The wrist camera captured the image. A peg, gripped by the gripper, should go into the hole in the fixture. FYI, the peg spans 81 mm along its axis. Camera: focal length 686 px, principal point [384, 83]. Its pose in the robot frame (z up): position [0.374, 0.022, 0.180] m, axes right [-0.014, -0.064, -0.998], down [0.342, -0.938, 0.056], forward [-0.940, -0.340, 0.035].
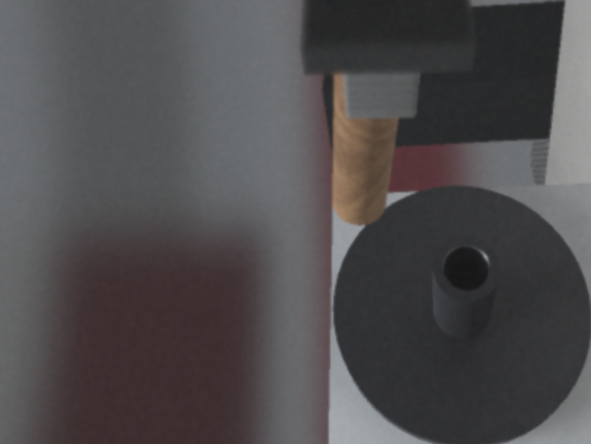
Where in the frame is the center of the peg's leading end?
[359, 201]
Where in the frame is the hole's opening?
[466, 267]
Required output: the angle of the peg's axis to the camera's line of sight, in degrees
28
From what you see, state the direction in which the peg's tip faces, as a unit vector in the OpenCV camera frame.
[-0.07, 0.62, 0.79]
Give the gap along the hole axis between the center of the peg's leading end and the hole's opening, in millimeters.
56.5
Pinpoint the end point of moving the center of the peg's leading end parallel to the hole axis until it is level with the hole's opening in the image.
[373, 268]
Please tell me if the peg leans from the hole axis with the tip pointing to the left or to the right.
Left
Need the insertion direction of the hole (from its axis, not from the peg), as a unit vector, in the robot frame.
[-0.58, -0.81, 0.00]
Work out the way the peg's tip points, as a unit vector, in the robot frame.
[-0.53, -0.84, 0.13]
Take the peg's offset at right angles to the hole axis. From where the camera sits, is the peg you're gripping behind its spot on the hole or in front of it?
Behind
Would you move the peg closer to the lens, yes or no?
Yes
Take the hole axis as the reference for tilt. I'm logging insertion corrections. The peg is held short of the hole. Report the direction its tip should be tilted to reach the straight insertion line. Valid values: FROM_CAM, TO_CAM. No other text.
FROM_CAM
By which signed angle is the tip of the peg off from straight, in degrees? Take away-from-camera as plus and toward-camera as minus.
-3°
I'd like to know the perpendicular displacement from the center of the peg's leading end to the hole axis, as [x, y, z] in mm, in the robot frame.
[1.1, -0.8, -32.8]
